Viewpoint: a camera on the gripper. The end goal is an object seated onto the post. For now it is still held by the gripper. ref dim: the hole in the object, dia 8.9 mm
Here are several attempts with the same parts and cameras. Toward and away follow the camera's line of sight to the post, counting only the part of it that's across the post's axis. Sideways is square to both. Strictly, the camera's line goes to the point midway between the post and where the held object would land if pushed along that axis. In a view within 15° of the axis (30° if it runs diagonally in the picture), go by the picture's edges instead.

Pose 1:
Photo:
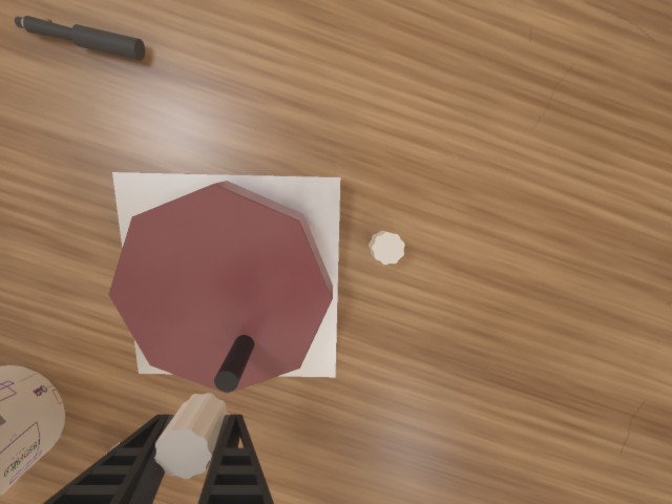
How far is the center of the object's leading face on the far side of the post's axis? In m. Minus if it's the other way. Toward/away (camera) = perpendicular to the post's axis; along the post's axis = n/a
-0.004
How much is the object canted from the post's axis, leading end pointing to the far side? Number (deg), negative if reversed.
4
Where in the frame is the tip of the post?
[226, 381]
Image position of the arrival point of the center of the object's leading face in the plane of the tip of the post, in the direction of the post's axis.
[227, 371]

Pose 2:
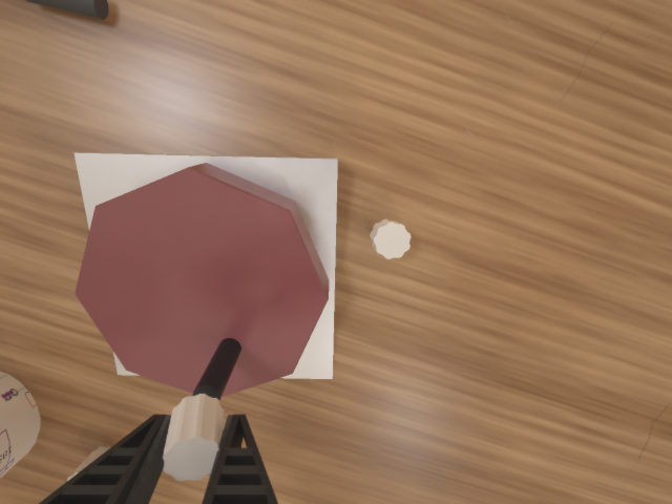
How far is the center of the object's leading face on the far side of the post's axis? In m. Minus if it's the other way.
0.000
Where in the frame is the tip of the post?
[206, 396]
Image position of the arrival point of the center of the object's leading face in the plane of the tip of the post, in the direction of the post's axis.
[206, 396]
